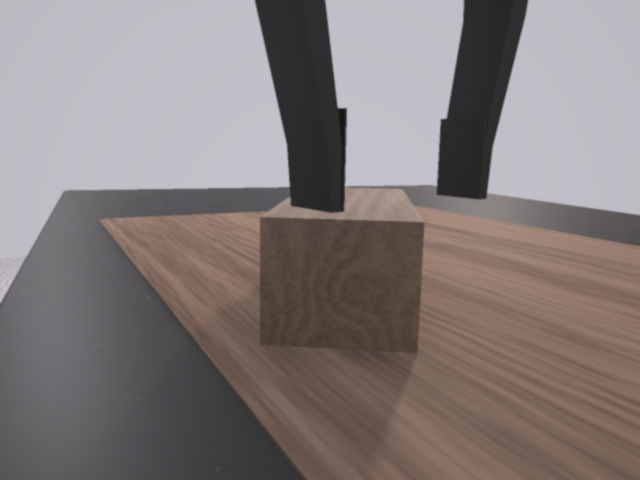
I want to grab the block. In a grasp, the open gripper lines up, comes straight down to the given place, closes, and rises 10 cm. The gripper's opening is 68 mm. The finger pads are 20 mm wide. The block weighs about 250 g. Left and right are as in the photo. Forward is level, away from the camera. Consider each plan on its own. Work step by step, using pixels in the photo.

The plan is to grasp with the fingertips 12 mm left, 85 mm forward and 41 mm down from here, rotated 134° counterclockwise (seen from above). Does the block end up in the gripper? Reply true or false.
Open fingertips: (281, 259) and (413, 265)
Their height above the table: 16 mm
Way in: clear.
The fingers overlap it by 33 mm from their tips.
Width at the pads: 59 mm
Once gripped, the pads press on it head-on.
Weight: about 250 g
Center of mass: (347, 249), 8 mm horizontally from the middle of where it's gripped
The pads can hold that.
Answer: true

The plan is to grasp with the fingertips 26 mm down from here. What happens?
Open fingertips: (320, 289) and (453, 262)
Their height above the table: 31 mm
Way in: clear.
The fingers overlap it by 19 mm from their tips.
They meet a corner or a slope.
That's too steep for friction to hold.
Answer: It slips out as the fingers close.

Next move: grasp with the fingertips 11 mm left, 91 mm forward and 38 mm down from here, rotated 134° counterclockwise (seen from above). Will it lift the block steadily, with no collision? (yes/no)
Open fingertips: (284, 252) and (414, 258)
Their height above the table: 19 mm
Way in: clear.
The fingers overlap it by 31 mm from their tips.
Width at the pads: 59 mm
Once gripped, the pads press on it head-on.
Weight: about 250 g
Center of mass: (347, 249), 14 mm horizontally from the middle of where it's gripped
The pads can hold that.
Answer: yes

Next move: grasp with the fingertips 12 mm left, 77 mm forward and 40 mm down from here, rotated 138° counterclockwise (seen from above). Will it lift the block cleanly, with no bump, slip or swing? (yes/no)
Open fingertips: (279, 262) and (416, 266)
Their height above the table: 17 mm
Way in: clear.
The fingers overlap it by 32 mm from their tips.
Width at the pads: 60 mm
Once gripped, the pads press on it head-on.
Weight: about 250 g
Center of mass: (347, 249), 1 mm horizontally from the middle of where it's gripped
The pads can hold that.
Answer: yes

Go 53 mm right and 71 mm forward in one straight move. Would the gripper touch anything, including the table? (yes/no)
Path of the gripper's tip: (397, 202) to (487, 187)
Height above the table: 57 mm to 57 mm
Nothing is in the way.
Answer: no
